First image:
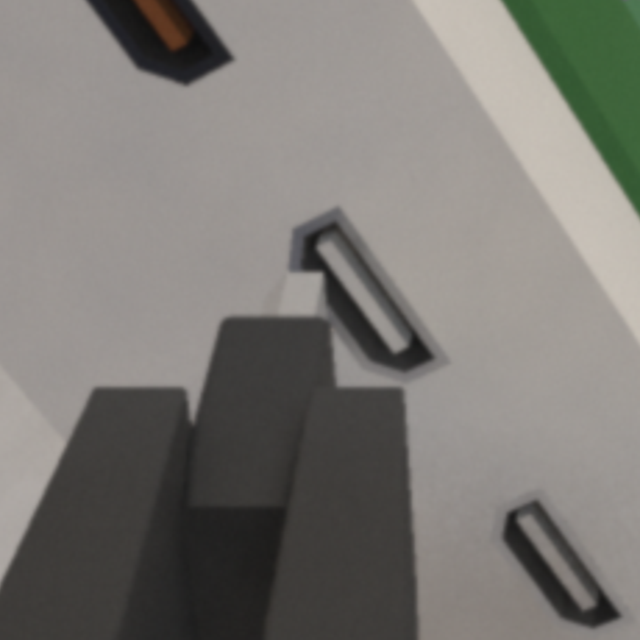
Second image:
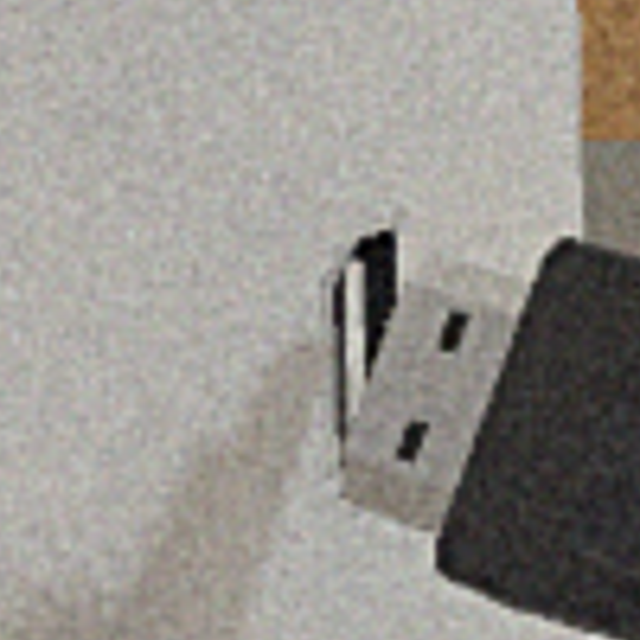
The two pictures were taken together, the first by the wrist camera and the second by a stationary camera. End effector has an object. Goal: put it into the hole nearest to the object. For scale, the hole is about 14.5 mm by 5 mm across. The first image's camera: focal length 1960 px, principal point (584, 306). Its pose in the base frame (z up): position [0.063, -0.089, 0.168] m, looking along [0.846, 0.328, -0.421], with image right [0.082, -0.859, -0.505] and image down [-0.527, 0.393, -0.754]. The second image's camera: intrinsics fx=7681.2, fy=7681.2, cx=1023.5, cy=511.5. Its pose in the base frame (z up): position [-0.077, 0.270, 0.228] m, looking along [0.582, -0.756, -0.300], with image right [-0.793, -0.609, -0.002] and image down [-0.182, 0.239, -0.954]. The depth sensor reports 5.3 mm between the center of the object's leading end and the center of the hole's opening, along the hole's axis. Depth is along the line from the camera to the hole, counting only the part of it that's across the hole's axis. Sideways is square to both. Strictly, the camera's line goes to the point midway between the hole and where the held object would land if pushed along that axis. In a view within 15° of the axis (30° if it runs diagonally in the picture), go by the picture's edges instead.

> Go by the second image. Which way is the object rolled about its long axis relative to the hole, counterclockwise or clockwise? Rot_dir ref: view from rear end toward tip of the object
Clockwise

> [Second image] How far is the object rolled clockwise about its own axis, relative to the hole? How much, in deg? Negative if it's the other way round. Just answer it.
31

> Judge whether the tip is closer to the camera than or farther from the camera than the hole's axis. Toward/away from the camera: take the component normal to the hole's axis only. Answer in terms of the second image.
Closer

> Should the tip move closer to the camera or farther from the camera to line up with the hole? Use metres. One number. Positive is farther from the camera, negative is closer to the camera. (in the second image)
0.0039

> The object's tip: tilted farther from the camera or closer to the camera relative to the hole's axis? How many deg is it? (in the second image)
4° closer
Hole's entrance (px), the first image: (361, 302)
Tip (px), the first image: (301, 346)
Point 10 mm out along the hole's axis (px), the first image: (337, 372)
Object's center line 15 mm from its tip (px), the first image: (276, 468)
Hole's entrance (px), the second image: (366, 366)
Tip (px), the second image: (392, 378)
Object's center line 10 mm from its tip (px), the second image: (540, 423)
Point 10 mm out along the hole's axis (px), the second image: (506, 398)
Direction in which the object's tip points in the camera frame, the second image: [-0.82, -0.24, 0.52]
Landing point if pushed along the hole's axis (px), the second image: (318, 362)
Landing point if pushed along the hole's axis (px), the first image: (314, 310)
